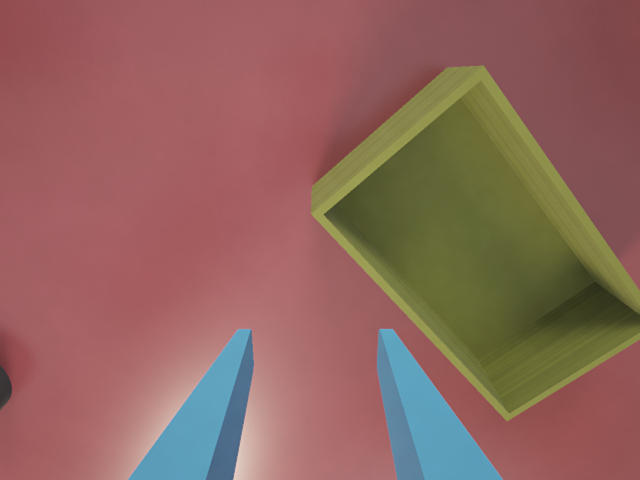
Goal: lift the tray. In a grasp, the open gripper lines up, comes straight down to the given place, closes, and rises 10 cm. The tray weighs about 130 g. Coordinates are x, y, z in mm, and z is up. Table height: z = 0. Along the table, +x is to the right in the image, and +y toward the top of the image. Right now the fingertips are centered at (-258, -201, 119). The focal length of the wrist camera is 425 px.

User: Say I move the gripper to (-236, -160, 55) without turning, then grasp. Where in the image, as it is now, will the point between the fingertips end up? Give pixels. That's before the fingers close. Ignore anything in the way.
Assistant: (366, 182)

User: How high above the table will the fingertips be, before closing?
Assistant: 55 mm

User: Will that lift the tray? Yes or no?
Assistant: No

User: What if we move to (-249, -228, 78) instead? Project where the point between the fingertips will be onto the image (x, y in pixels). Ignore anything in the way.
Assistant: (336, 341)

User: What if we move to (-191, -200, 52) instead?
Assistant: (454, 261)

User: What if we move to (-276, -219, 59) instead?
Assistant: (278, 304)

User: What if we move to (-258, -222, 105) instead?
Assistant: (315, 371)

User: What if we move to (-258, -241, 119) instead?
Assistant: (317, 438)

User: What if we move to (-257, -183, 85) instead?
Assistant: (319, 257)
